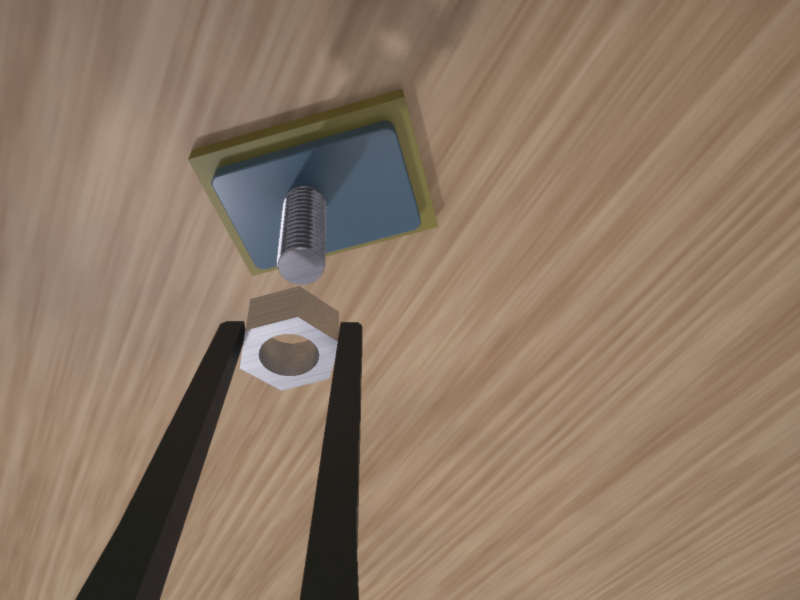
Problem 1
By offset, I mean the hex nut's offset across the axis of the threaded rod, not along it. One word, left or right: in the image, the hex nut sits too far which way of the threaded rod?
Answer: left

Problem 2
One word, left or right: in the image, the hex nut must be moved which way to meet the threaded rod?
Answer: right

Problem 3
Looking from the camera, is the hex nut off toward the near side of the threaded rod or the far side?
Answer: Far side

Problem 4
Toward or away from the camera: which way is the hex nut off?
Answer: Away from the camera

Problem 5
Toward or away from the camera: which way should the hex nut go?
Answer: Toward the camera
